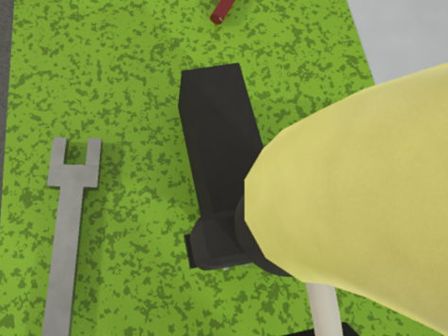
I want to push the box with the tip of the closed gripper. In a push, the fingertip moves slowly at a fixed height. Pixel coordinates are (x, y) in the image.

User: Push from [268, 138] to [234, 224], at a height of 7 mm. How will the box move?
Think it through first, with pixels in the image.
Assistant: In the image, it goes mostly down.
The center of mass is at [221, 151]. Projected to the push's height, it's at [217, 161].
The push's line passes right of the center of mass.
Pushing down, right of the center of mass, turns it clockwise.
Answer: It slides, and turns clockwise by about 20° (seen from above).
